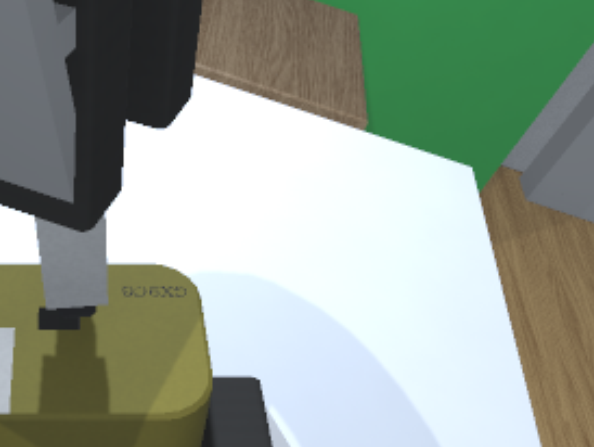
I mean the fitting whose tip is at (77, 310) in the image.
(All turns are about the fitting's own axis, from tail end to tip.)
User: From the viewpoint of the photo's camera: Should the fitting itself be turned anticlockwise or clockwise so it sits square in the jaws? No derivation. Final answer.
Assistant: clockwise
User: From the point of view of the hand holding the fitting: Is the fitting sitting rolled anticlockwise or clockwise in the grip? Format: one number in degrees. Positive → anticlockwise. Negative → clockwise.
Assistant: +31
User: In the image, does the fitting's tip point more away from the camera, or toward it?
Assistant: away
